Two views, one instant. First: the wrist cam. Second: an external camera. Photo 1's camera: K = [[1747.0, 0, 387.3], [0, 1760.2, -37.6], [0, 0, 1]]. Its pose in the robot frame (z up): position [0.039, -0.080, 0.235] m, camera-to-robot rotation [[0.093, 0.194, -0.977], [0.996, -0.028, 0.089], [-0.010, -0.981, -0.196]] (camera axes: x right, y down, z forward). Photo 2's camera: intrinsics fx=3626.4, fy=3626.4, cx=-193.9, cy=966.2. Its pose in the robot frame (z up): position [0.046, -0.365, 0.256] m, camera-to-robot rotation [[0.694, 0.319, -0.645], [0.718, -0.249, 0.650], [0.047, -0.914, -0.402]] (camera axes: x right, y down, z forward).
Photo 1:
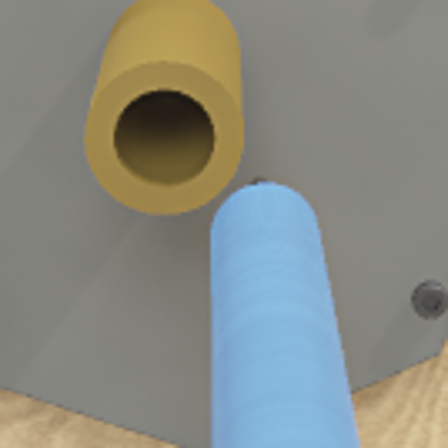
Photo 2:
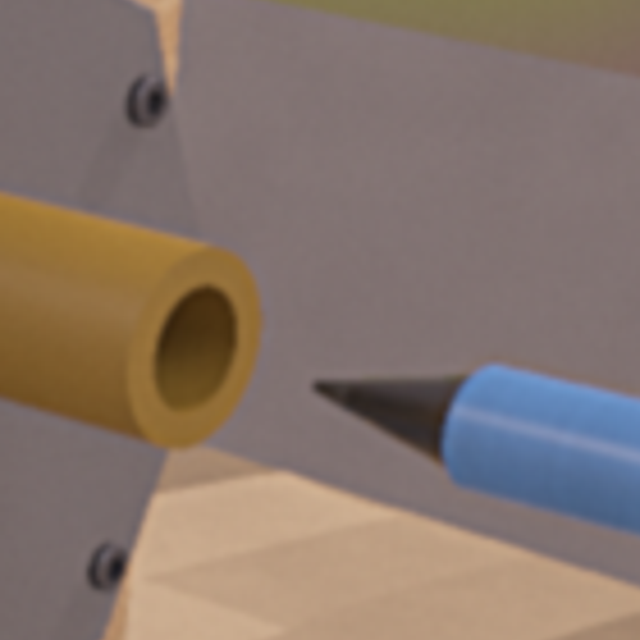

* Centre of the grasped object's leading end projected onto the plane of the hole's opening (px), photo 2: (268, 373)

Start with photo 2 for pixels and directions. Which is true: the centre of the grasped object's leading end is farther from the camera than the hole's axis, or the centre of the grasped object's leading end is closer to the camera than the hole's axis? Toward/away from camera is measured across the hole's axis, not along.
Farther

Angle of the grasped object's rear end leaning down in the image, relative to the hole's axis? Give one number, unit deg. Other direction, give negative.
-1
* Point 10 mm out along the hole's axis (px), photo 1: (161, 162)
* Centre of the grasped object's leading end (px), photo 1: (259, 181)

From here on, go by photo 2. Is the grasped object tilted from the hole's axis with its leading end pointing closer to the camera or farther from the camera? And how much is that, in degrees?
0°
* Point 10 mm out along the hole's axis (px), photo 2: (274, 371)
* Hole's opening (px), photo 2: (196, 349)
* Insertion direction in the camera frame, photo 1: [-0.09, -0.19, 0.98]
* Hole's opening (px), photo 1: (164, 138)
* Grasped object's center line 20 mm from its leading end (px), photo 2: (479, 427)
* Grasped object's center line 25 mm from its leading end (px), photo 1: (266, 249)
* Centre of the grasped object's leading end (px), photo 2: (315, 386)
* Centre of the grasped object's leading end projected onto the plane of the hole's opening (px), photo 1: (258, 166)
